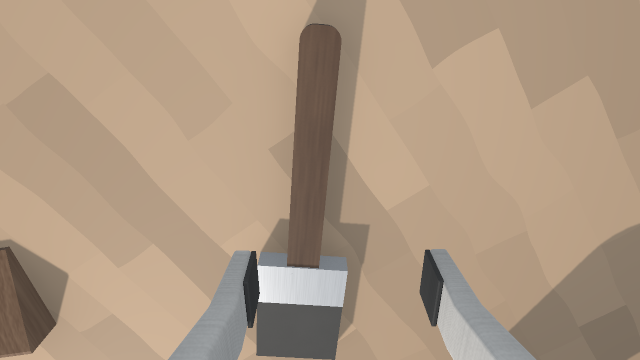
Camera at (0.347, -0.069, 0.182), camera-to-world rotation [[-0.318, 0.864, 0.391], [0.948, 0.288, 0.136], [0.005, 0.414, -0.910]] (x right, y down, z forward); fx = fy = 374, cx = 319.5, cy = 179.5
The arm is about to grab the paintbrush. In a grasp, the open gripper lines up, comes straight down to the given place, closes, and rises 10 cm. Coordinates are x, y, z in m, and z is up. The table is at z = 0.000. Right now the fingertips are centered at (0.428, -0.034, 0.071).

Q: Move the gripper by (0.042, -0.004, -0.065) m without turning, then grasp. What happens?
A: It's held firmly, and lifts cleanly.
